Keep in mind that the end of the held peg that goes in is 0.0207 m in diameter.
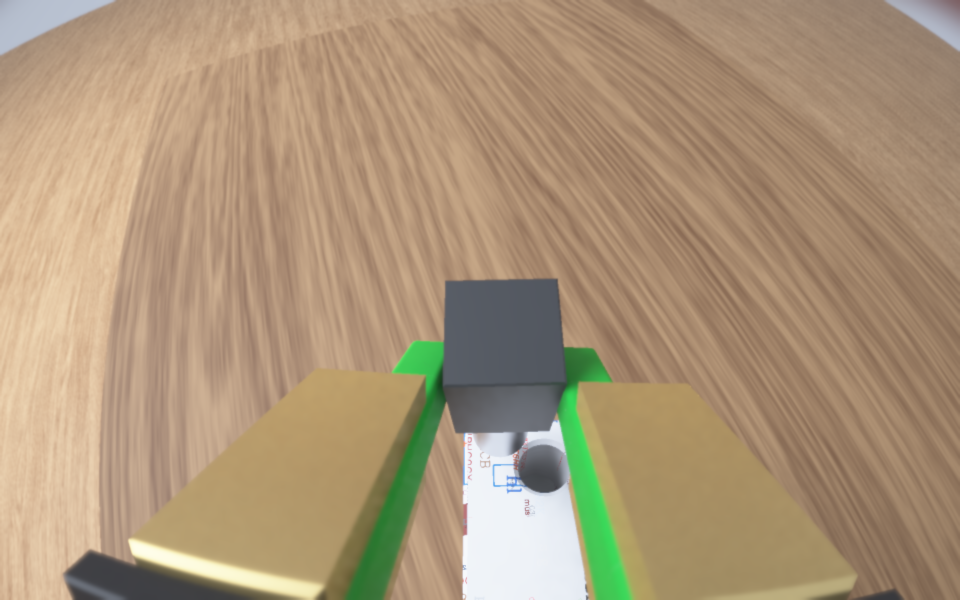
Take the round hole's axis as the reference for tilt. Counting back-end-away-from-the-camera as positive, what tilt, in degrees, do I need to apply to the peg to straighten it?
9.0 degrees

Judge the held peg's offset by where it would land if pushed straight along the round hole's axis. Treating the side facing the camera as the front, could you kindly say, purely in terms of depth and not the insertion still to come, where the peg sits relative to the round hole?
Behind it

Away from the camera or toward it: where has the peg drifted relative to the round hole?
Away from it

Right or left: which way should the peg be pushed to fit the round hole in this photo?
It should be pushed to the right.

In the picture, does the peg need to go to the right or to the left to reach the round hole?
It needs to go to the right.
